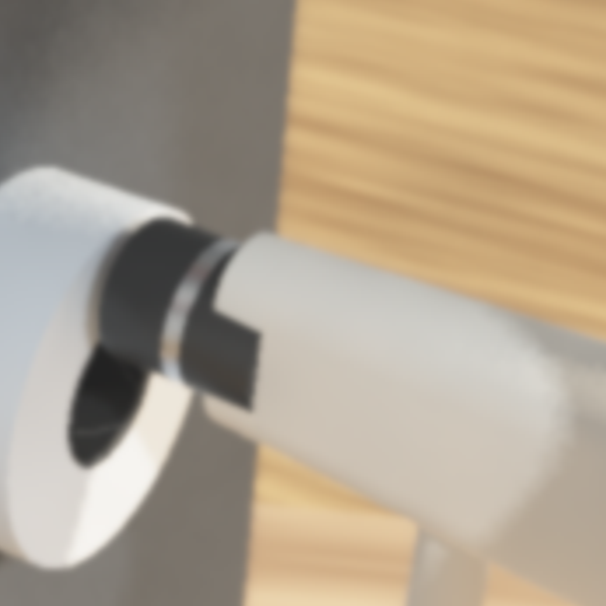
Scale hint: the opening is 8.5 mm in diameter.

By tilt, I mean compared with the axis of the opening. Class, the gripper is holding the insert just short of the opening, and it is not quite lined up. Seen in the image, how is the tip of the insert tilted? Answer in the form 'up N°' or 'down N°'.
up 2.6°
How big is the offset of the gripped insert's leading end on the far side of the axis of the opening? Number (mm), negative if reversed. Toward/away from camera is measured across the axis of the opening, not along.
-4
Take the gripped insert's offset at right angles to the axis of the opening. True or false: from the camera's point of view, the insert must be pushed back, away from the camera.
True
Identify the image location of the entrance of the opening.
(111, 390)
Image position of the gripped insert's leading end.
(137, 284)
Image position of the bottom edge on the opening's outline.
(85, 462)
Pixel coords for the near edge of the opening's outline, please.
(80, 380)
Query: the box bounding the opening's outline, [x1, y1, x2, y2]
[70, 317, 151, 462]
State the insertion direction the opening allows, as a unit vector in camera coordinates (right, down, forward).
[-0.83, -0.36, 0.43]
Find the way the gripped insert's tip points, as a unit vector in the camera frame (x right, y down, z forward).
[-0.81, -0.40, 0.43]
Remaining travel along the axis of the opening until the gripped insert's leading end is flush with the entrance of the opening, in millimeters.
1 mm
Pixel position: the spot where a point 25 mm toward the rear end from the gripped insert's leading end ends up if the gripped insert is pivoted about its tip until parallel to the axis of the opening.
(563, 436)
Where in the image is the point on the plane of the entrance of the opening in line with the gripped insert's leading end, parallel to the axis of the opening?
(116, 276)
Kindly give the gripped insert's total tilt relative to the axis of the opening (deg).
2.7°
